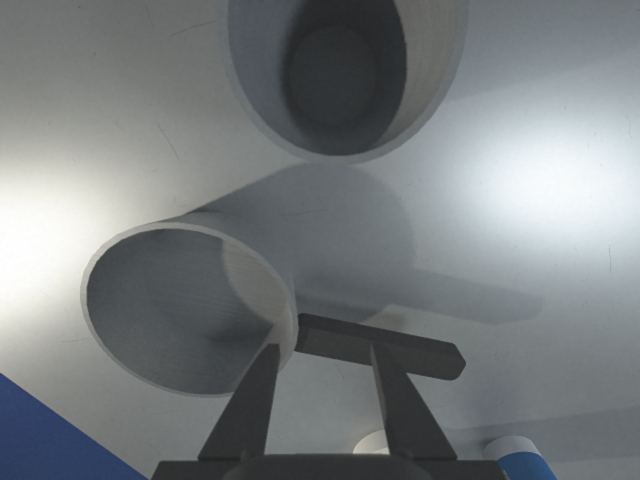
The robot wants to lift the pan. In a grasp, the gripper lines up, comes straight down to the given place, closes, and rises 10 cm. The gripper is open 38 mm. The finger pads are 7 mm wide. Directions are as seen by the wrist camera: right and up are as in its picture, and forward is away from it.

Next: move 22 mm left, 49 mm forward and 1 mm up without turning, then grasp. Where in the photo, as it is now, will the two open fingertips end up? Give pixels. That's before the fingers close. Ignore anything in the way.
[255, 314] and [318, 313]

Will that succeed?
No
